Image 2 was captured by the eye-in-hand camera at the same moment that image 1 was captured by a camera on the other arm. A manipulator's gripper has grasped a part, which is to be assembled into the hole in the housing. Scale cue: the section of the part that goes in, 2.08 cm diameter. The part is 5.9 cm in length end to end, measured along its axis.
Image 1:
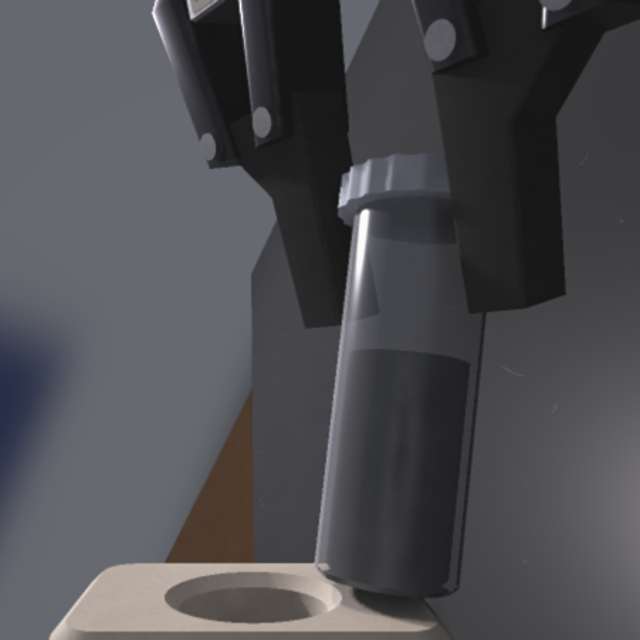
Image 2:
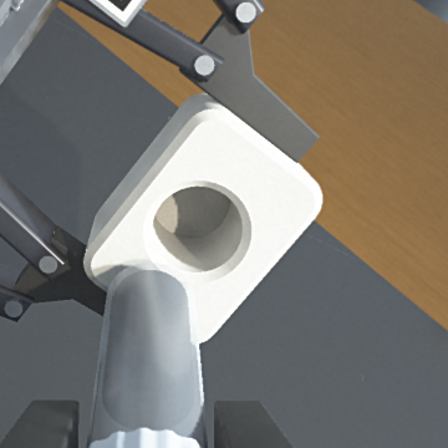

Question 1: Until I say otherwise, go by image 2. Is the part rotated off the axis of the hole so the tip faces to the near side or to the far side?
Near side
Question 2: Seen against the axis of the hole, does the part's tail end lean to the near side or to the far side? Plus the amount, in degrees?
Far side, 8°
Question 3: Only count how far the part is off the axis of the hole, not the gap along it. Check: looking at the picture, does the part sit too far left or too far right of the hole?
Too far left
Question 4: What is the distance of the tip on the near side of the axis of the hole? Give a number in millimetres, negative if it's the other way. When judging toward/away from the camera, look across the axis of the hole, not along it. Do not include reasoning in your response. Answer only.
-14.7
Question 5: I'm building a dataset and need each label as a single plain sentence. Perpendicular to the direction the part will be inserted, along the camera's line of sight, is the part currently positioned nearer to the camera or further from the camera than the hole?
It is positioned further from the camera.
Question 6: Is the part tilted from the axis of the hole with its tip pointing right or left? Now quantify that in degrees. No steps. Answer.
Right, 1°
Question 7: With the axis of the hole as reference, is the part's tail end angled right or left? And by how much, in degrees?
Left, 1°
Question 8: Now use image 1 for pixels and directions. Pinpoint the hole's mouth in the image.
[253, 594]
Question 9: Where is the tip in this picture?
[384, 582]
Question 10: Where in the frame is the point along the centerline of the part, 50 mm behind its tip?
[420, 246]
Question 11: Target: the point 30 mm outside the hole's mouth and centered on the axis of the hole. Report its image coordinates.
[253, 386]
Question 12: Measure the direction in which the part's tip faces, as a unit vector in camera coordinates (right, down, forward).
[-0.12, 0.99, -0.08]
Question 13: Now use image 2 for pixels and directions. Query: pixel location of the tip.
[150, 298]
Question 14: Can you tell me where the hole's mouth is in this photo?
[197, 232]
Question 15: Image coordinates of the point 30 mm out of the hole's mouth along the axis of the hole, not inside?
[208, 287]
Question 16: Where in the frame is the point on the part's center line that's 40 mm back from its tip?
[147, 424]
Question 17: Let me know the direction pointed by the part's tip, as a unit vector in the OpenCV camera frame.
[0.00, -0.37, 0.93]
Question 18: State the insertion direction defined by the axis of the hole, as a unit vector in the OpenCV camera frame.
[-0.01, -0.23, 0.97]
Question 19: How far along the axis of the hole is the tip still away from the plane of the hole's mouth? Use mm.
1.5 mm
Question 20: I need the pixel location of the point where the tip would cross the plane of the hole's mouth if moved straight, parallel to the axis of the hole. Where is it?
[150, 295]
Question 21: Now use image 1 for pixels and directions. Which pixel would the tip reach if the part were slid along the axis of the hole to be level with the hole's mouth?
[384, 592]
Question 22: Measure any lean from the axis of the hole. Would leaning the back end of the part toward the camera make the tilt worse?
No
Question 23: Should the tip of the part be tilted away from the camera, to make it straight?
Yes
